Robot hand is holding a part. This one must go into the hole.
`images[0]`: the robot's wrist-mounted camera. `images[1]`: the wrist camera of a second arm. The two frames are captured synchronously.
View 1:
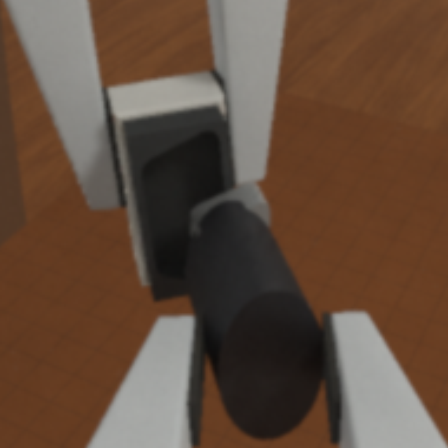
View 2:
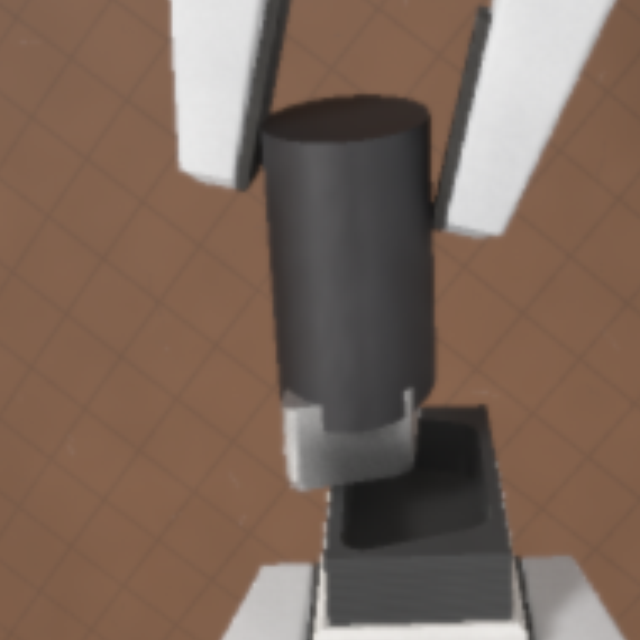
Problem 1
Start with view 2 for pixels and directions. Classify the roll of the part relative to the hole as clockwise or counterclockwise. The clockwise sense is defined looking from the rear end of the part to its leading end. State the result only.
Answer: clockwise
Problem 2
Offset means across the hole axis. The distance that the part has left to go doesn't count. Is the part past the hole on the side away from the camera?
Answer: Yes
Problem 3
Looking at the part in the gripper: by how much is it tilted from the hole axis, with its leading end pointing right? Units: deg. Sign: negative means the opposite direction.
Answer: 0
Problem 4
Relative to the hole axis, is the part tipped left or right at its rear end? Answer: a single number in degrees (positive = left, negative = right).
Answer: 0
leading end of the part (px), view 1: (224,254)
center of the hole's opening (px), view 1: (187,215)
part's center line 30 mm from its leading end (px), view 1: (261,343)
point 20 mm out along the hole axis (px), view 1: (207,269)
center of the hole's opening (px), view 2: (415,472)
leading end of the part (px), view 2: (361,431)
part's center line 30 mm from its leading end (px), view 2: (349,183)
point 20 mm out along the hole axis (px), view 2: (409,302)
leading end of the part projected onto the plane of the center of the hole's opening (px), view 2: (361,437)
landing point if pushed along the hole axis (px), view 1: (223,252)
